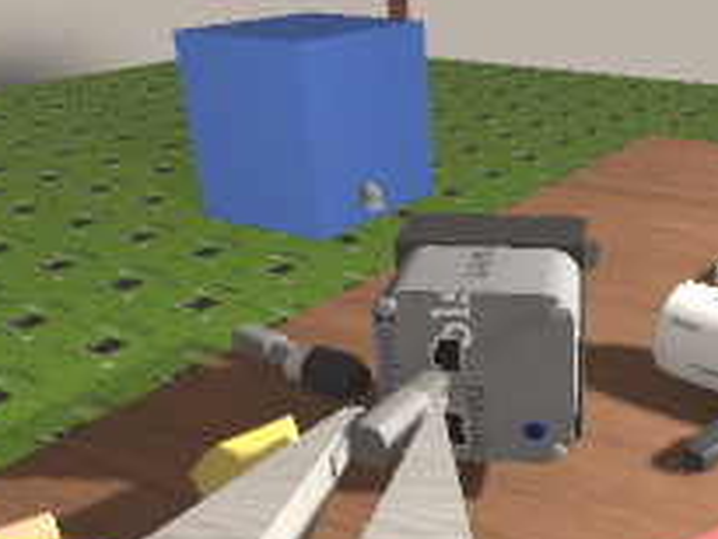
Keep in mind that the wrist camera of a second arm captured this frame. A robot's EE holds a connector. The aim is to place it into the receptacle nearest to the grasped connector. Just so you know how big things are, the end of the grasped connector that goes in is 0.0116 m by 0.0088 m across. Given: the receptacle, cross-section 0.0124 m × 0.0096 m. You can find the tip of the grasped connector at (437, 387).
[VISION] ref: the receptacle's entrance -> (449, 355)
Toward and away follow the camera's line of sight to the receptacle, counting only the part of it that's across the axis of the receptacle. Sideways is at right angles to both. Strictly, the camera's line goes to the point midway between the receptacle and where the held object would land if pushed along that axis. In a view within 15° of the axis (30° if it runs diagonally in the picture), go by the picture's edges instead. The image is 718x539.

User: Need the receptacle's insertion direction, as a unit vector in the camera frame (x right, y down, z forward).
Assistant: [0.05, -0.46, 0.89]
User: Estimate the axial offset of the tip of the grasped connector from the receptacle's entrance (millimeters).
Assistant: 22.6
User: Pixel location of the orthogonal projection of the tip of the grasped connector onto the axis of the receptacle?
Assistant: (438, 388)
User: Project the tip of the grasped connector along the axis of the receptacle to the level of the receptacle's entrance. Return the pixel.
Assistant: (449, 355)
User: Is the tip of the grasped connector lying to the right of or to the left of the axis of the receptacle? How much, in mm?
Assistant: 0.1 mm left
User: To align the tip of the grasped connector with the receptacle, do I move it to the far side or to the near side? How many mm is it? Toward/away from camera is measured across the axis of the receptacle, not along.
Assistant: 0.2 mm to the far side
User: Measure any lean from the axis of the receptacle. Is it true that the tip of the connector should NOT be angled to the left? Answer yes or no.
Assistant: no
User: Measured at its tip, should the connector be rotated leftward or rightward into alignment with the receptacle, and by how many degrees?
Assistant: Leftward, 18°
